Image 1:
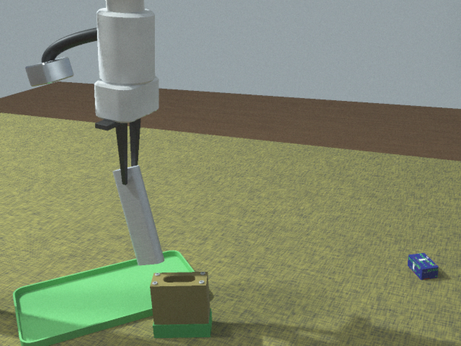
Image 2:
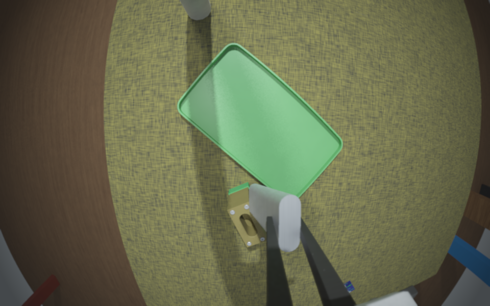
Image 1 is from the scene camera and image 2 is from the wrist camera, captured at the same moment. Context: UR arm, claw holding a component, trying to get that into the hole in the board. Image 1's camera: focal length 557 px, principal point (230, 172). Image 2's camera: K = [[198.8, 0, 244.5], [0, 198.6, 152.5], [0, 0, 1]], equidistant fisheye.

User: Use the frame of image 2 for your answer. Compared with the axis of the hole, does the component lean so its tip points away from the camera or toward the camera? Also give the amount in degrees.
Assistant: away, 15 degrees
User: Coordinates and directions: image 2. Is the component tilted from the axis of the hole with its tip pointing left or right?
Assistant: left
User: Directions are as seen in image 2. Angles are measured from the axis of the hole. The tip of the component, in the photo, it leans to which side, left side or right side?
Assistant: left
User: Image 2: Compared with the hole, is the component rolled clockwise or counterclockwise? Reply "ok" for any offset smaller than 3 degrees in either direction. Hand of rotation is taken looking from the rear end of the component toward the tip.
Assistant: clockwise
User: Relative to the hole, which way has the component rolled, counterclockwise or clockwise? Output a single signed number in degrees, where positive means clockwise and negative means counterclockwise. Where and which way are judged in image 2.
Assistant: 24
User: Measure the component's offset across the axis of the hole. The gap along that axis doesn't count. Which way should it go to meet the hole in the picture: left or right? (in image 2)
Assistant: Left
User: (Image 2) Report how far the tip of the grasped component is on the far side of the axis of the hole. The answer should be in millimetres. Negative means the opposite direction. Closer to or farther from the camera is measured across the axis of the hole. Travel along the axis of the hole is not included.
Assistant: -43.1
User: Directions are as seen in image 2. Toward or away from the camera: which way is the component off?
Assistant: Toward the camera
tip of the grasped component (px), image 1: (151, 262)
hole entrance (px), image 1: (179, 278)
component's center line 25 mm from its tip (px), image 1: (146, 243)
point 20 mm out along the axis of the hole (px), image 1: (178, 264)
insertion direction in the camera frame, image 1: [0.04, 0.93, 0.36]
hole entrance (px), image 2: (248, 225)
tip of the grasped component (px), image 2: (255, 199)
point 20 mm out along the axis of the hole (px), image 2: (249, 234)
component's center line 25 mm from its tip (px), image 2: (259, 202)
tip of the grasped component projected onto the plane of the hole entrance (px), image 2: (254, 196)
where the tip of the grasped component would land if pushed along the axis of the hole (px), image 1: (151, 268)
